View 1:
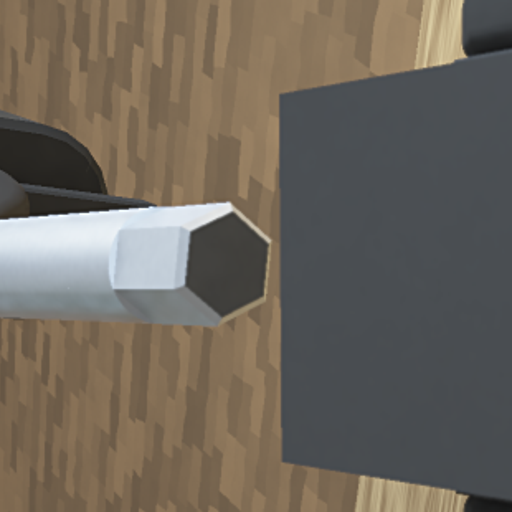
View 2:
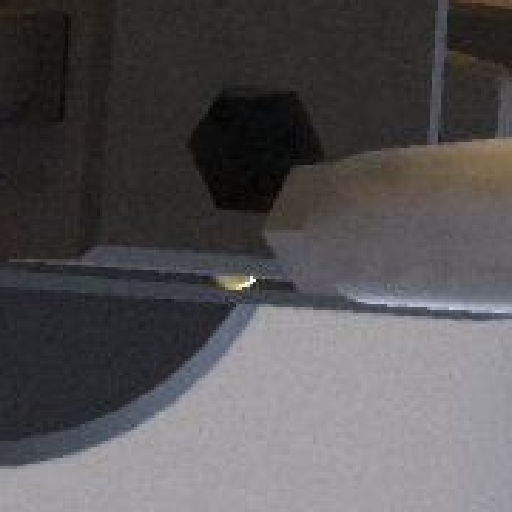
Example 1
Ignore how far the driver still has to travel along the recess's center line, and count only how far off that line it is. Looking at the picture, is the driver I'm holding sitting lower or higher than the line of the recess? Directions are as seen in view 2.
lower
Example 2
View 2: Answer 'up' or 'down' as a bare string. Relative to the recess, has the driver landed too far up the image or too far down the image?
down
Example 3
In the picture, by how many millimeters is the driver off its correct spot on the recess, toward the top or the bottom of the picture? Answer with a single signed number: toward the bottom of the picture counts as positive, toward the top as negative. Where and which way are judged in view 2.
+5 mm
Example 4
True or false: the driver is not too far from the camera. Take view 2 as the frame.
False
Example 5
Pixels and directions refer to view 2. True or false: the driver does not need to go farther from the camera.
True
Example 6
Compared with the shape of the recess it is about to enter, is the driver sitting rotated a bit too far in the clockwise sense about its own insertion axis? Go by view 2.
No
